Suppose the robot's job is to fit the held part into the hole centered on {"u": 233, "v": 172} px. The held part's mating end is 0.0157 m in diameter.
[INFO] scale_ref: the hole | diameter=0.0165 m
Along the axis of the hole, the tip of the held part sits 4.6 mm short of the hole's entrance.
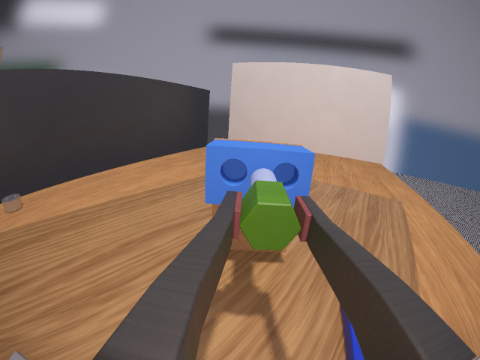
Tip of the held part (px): (263, 180)
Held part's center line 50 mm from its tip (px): (270, 223)
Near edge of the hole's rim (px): (233, 159)
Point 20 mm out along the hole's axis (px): (230, 181)
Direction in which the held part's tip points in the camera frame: [0.04, -0.33, 0.94]
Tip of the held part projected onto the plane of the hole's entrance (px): (262, 178)
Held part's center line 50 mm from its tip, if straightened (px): (270, 218)
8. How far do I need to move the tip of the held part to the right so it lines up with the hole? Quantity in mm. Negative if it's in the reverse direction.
-18
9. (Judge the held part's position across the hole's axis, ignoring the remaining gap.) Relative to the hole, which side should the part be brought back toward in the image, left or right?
Left
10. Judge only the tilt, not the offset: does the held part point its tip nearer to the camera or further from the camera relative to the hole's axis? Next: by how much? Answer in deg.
Nearer, 3 degrees
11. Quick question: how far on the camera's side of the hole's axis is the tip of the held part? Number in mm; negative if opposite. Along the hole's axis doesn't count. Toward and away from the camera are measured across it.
-4
